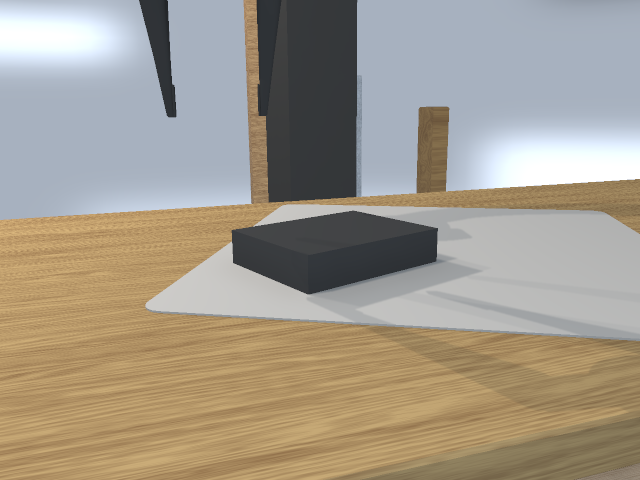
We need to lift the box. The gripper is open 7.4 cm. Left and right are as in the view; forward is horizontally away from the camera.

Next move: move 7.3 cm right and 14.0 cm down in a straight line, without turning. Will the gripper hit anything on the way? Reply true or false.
true
